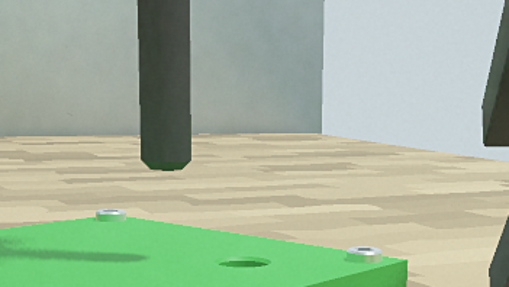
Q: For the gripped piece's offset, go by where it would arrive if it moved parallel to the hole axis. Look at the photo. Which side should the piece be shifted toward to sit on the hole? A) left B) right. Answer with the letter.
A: B
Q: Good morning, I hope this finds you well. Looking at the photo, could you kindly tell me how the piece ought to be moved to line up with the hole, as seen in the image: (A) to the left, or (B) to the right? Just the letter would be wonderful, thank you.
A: B
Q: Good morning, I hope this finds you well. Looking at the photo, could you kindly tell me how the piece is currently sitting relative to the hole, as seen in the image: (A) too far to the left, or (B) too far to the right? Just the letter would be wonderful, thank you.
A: A
